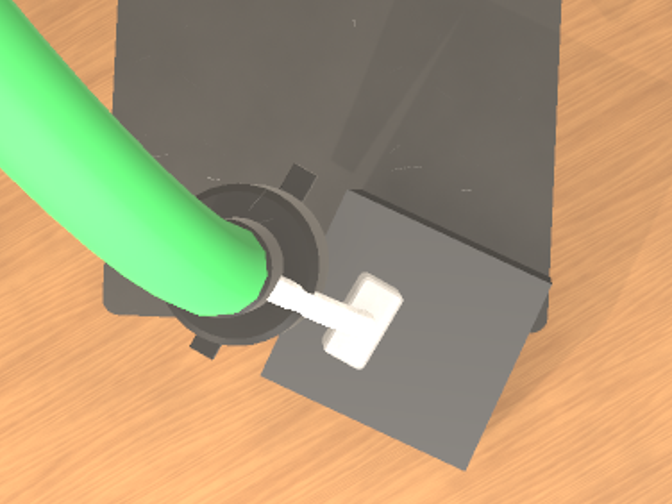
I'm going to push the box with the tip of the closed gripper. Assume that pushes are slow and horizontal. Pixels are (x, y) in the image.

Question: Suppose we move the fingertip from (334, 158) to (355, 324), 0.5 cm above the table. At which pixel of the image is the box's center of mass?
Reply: (411, 324)

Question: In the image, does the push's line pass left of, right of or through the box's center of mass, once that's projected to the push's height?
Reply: Left of it

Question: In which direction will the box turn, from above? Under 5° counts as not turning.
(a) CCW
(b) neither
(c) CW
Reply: a
